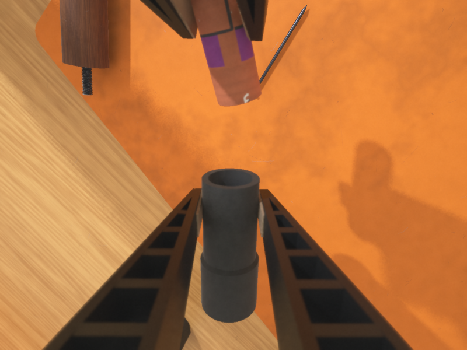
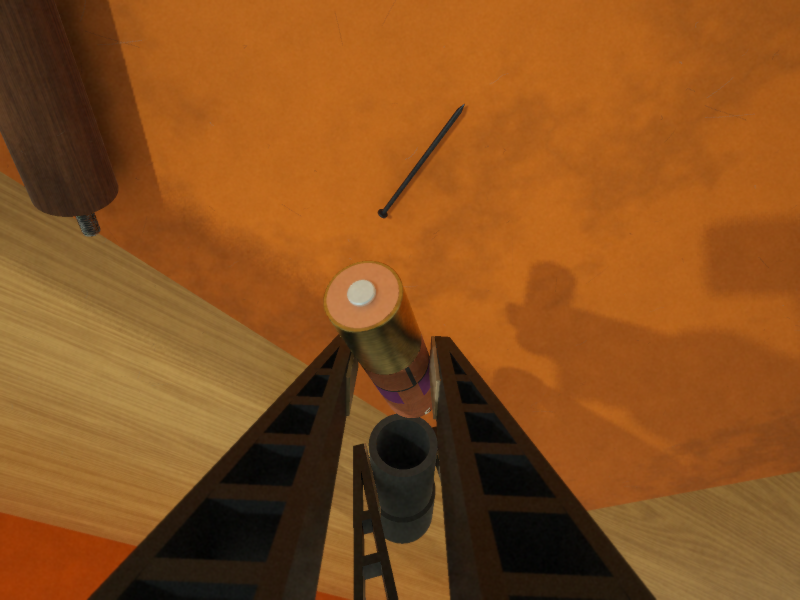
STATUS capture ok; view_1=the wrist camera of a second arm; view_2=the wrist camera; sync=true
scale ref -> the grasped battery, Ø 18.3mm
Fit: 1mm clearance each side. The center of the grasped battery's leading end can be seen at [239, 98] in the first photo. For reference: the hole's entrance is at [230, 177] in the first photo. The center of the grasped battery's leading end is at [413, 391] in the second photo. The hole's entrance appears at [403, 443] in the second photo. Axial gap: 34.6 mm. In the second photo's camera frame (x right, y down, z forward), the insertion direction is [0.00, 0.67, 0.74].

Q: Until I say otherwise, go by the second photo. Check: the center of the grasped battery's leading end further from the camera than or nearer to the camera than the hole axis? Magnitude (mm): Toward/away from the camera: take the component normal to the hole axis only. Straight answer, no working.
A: 1.3 mm further
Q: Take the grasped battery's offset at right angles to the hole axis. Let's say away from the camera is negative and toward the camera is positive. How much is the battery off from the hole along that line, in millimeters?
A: -1.3 mm
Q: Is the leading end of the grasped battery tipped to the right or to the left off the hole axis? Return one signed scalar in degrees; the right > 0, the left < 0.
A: 10.9
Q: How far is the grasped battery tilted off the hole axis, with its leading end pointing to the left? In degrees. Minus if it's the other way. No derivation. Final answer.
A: -10.9
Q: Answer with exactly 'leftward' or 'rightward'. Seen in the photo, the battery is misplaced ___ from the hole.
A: rightward
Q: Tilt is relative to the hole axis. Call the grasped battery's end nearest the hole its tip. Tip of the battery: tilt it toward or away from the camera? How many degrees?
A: Toward, 13.3°
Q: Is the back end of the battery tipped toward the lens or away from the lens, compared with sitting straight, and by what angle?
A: Toward the lens, 13.3°
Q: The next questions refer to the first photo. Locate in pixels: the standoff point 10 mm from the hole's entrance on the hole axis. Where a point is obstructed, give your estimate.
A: [231, 156]
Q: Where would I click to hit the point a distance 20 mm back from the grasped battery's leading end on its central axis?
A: [228, 47]
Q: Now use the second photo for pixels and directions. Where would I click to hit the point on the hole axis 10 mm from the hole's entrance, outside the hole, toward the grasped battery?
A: [403, 430]
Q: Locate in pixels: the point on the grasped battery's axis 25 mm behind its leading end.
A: [398, 362]
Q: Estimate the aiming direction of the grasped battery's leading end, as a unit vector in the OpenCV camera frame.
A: [0.19, 0.48, 0.86]
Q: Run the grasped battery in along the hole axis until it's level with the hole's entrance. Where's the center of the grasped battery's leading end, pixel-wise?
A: [411, 440]
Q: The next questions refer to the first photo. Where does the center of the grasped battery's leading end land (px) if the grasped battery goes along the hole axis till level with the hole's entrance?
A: [237, 177]
